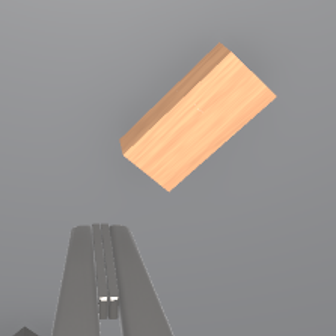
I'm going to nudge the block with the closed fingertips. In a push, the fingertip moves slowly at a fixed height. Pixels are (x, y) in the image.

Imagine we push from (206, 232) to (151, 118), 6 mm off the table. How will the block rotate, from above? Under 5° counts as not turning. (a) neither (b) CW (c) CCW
b
